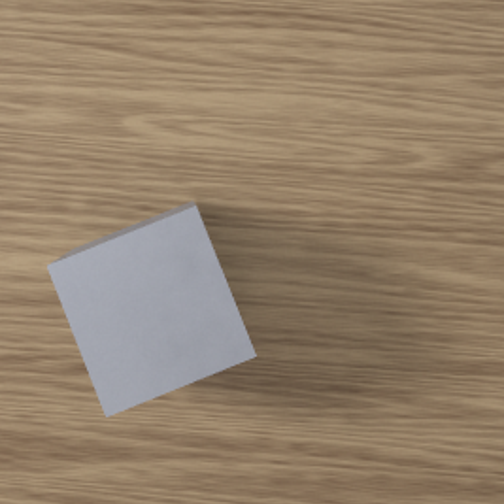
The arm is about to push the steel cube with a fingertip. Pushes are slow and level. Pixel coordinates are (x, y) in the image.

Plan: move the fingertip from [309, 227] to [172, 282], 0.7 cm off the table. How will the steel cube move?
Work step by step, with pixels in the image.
In the image, it goes mostly left.
The center of mass is at [154, 296]. Projected to the push's height, it's at [156, 287].
The push's line passes through the center of mass.
Pushing left, through the center of mass, slides it with almost no turn.
Answer: It slides along with almost no turn.
